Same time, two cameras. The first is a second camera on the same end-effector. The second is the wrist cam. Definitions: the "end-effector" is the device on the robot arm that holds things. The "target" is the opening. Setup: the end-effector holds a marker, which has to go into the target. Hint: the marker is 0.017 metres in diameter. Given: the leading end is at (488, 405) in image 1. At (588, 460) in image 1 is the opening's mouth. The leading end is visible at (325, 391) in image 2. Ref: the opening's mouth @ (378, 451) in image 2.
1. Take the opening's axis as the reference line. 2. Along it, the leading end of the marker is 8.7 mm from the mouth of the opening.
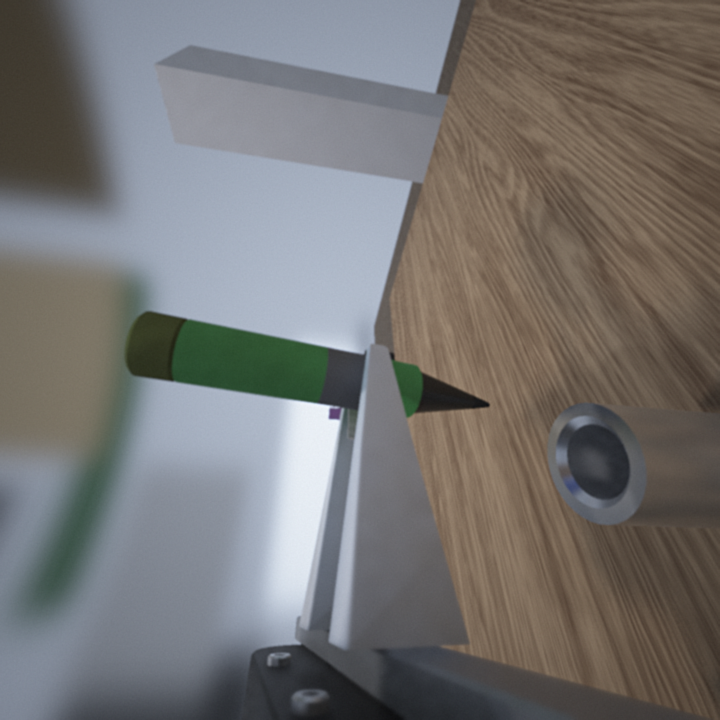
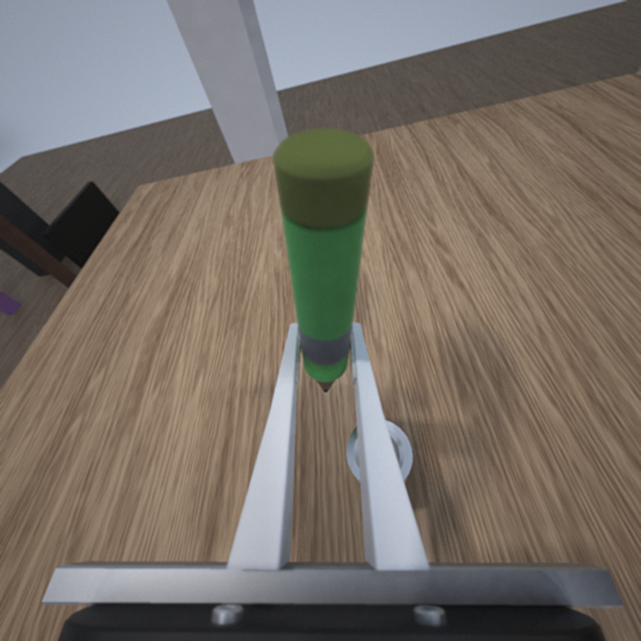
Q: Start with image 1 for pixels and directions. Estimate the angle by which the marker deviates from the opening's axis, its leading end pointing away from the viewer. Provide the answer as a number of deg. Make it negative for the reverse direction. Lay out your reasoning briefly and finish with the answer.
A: If it were straight, the marker would be seen about 61° from end-on
It's seen about 52° from end-on
Its back end leans 61 - 52 = 9° toward the viewer, so its leading end points away from the viewer
So: 9
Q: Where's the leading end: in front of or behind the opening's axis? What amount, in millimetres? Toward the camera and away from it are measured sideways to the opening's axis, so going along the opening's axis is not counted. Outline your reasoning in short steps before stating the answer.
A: Leading end at (488, 405), opening at (588, 460)
Gap along the axis ≈ 8.7 mm
Pushed straight in, it lands at (512, 406)
Its miss has a component of 72.3 px away from the viewer
Scale that way ≈ 2.4 px/mm
Offset = 72.3 / 2.4 = 30.1 mm
So: 30.1 mm behind
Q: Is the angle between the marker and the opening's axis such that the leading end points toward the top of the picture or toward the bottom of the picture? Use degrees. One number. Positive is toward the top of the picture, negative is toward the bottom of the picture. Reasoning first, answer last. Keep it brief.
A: Leading end at (488, 405)
50 mm back along its center line: (346, 379)
If it were straight, that would be at (341, 393)
The difference has a component of 12.1 px toward the top of the picture
At about 3.24 px/mm, that's 12.1 / 3.24 = 3.7 mm
Its back end leans asin(3.7 / 50) = 4° that way, so its leading end points toward the bottom of the picture
So: -4
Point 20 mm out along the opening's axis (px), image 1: (510, 455)
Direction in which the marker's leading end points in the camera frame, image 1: [0.95, 0.19, 0.25]
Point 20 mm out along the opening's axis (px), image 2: (377, 440)
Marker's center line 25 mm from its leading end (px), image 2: (325, 366)
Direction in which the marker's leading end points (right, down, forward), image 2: [0.02, 0.59, 0.81]
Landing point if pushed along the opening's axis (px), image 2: (328, 397)
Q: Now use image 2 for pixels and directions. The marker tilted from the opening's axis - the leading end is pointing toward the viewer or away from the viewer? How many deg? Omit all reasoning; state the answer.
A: 3 degrees away
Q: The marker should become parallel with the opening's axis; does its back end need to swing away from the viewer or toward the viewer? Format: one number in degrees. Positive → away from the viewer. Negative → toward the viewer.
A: 3
